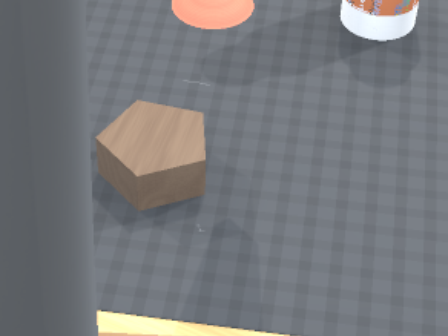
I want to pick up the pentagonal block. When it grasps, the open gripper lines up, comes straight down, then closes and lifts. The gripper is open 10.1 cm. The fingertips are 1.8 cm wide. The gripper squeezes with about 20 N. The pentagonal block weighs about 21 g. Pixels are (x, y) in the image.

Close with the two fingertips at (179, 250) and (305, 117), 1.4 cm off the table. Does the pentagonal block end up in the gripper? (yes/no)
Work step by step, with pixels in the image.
Way in: clear.
Between the pads: nothing. They close 0.9 cm to the side of it.
Answer: no
